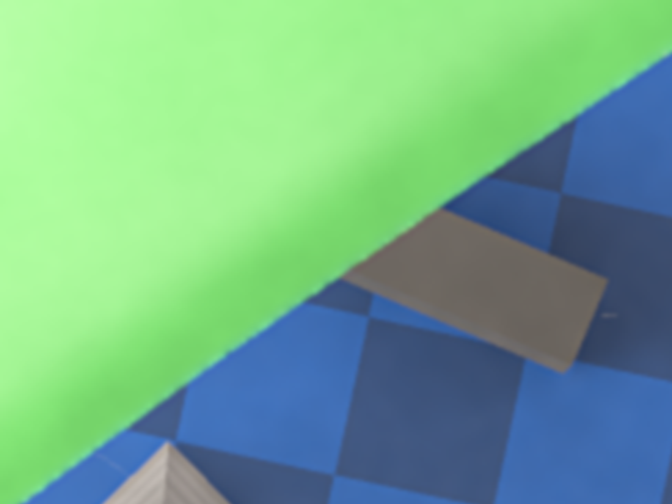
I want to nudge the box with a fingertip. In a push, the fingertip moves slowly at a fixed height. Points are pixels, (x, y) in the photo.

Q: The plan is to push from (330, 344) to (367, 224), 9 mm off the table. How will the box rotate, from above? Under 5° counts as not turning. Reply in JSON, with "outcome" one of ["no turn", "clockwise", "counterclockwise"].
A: {"outcome": "clockwise"}
